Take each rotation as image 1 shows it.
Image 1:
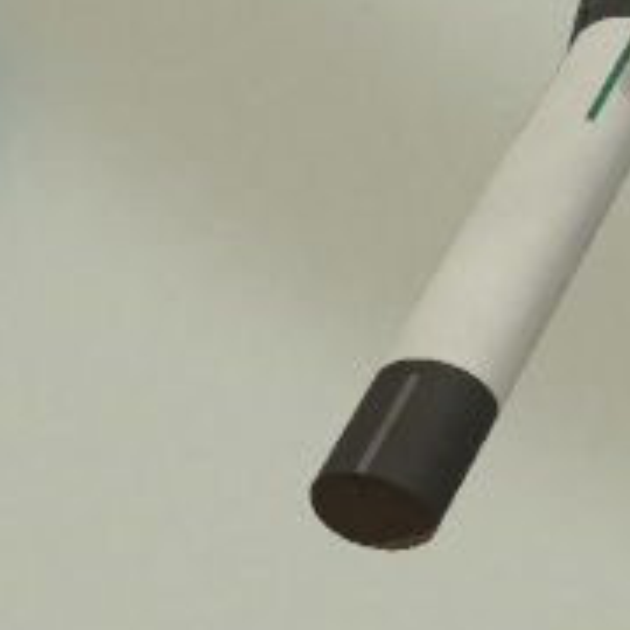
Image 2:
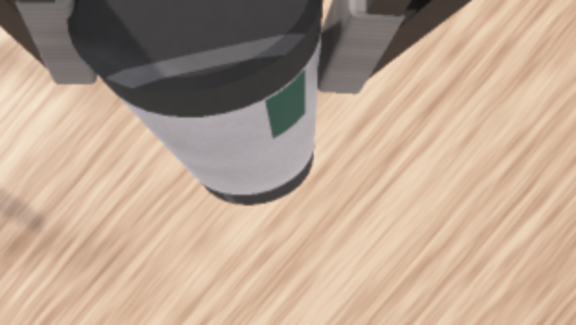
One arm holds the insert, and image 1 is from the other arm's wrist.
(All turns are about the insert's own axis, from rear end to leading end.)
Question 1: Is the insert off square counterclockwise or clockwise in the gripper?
Clockwise
